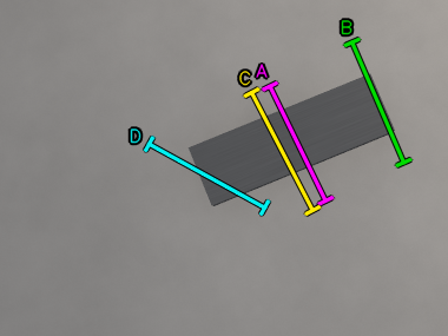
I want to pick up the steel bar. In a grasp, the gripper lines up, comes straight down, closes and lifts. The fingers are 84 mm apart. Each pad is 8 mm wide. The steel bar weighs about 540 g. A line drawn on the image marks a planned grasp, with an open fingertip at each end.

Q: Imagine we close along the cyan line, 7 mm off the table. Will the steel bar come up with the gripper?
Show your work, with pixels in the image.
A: Open fingertips: [149, 144] and [264, 207]
Way in: clear.
The fingers overlap it by 8 mm from their tips.
They meet a corner or a slope.
That's too steep for friction to hold.
Answer: No.
